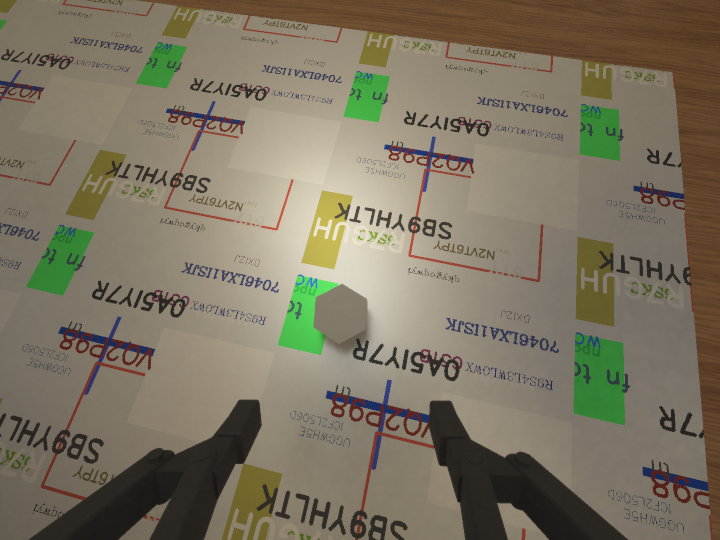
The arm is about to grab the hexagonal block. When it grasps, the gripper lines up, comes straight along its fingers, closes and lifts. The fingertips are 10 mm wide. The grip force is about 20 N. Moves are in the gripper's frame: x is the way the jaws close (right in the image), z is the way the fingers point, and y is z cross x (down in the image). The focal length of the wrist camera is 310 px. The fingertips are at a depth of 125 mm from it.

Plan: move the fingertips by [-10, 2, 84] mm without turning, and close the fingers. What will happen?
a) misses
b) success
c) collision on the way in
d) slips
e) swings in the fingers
a
